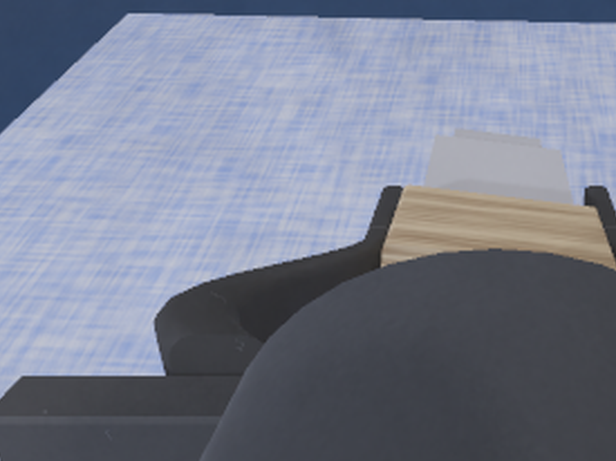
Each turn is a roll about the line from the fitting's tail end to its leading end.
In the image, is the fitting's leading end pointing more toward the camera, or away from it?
away
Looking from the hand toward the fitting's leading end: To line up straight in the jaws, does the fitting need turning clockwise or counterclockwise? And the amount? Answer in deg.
counterclockwise, 8 degrees
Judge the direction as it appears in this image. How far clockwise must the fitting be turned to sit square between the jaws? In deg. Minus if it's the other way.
-8
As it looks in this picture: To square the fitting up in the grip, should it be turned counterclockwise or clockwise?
counterclockwise
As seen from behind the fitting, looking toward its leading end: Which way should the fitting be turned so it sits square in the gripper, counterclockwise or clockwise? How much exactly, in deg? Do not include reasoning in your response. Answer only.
counterclockwise, 8 degrees
